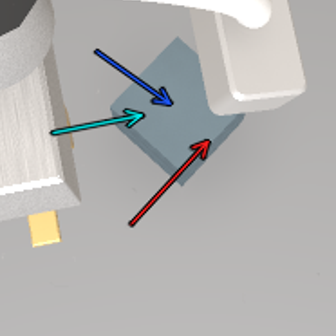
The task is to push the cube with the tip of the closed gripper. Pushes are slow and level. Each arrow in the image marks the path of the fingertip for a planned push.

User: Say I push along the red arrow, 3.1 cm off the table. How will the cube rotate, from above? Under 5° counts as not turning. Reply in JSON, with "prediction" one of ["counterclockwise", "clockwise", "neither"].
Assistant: {"prediction": "counterclockwise"}
